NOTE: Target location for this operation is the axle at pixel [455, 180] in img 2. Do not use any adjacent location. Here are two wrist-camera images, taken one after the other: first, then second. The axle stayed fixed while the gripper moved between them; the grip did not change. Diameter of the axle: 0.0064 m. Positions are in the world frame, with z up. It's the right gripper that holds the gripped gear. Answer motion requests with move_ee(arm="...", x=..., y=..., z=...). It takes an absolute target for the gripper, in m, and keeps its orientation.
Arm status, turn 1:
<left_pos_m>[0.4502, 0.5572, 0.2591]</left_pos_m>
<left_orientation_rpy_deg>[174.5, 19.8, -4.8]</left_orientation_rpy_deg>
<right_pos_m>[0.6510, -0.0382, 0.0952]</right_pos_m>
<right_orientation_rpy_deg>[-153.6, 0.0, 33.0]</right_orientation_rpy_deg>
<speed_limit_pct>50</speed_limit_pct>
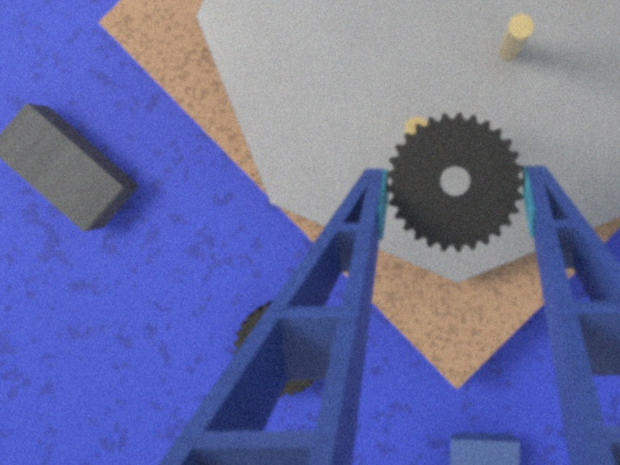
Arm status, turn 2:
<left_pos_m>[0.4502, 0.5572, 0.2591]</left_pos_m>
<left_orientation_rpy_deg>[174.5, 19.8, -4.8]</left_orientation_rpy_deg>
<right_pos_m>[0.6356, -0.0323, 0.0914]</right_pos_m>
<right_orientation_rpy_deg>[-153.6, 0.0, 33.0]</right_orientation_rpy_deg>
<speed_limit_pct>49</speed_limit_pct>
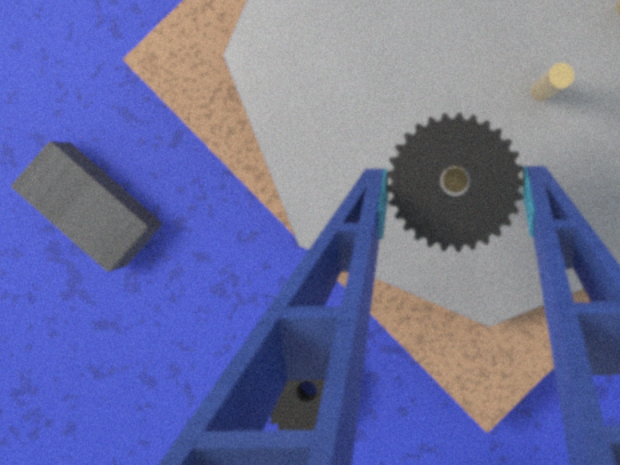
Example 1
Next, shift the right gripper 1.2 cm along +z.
move_ee(arm="right", x=0.6356, y=-0.0323, z=0.1034)
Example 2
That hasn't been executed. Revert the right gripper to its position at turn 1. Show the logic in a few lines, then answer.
Now at [0.6356, -0.0323, 0.0914]
Move by [0.0154, -0.0059, 0.0038]
x: 0.6356 + 0.0154 = 0.6510
y: -0.0323 - 0.0059 = -0.0382
z: 0.0914 + 0.0038 = 0.0952
Final answer: move_ee(arm="right", x=0.6510, y=-0.0382, z=0.0952)
